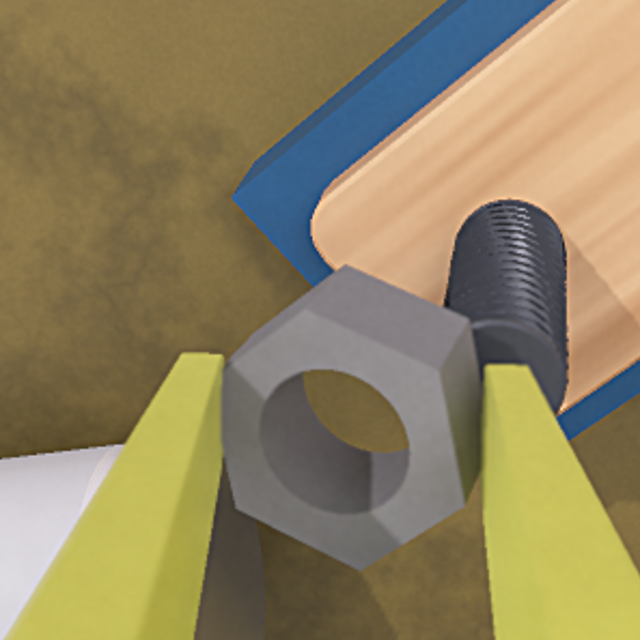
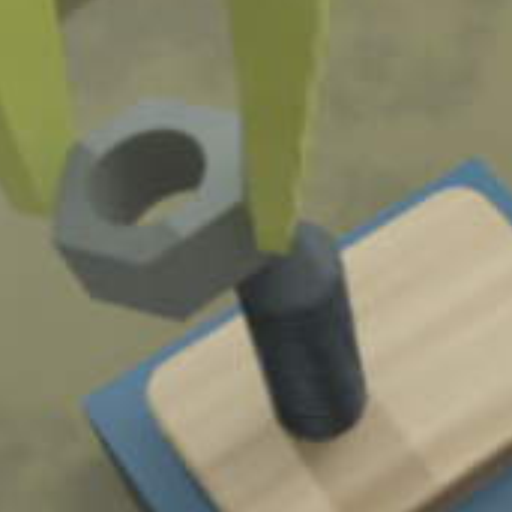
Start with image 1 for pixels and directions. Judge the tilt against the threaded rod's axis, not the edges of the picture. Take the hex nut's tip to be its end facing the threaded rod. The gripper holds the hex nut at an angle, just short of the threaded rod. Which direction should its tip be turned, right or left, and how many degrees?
Left, 10 degrees
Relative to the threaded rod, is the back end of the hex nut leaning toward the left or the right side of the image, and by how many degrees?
Toward the left side, 10 degrees
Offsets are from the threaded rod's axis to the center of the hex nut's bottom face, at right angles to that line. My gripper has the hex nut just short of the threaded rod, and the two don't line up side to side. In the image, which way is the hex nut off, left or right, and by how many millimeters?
Left, 10 mm
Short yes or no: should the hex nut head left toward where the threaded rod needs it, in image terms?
No
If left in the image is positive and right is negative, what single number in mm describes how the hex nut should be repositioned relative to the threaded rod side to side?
-10 mm
